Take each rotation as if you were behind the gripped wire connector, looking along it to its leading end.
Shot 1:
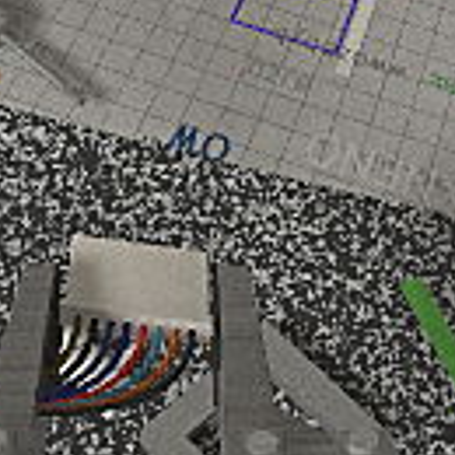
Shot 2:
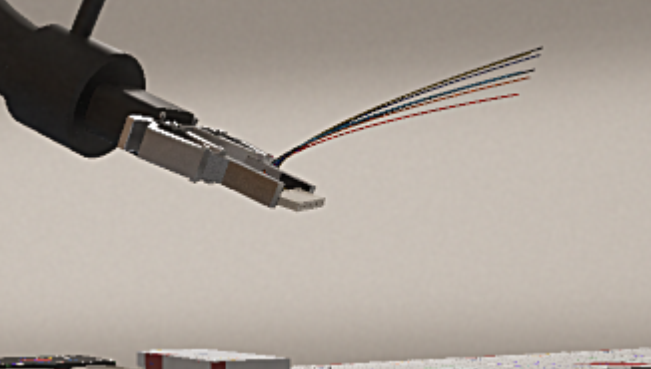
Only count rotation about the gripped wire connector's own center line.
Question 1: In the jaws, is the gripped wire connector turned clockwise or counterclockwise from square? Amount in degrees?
Clockwise, 9°
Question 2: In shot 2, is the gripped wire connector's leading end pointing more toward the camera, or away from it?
Toward
